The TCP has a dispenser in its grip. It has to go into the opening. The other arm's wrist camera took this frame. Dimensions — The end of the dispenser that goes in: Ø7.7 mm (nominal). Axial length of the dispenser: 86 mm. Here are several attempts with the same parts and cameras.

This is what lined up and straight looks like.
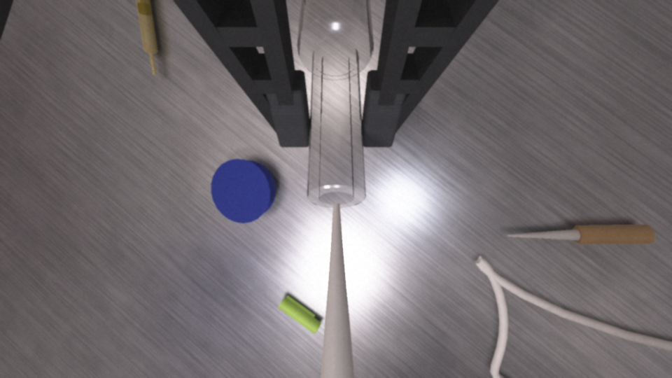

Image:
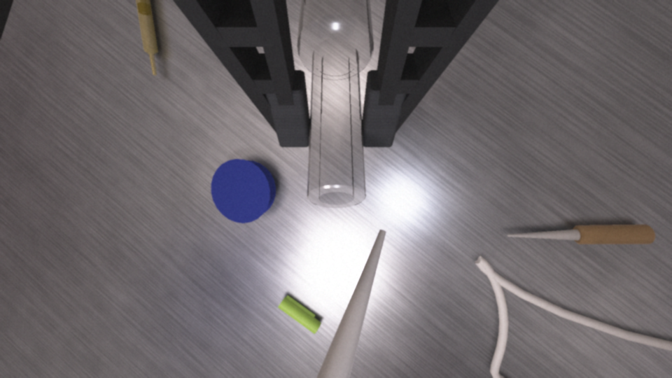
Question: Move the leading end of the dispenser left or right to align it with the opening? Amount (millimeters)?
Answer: 10.4 mm left
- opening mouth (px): [336, 198]
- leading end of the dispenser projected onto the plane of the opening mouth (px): [380, 197]

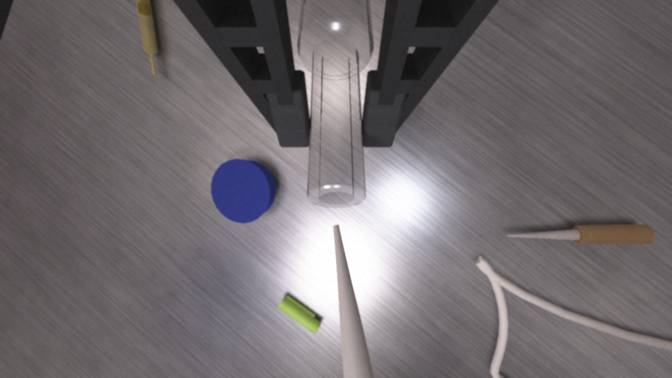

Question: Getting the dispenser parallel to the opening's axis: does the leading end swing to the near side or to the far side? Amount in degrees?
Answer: 3° to the near side

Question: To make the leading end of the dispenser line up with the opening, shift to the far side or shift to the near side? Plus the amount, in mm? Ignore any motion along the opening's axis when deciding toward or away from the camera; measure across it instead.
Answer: 2.1 mm to the near side

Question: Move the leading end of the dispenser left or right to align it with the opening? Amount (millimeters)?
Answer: 0.2 mm right
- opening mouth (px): [336, 198]
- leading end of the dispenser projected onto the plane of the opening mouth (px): [335, 201]
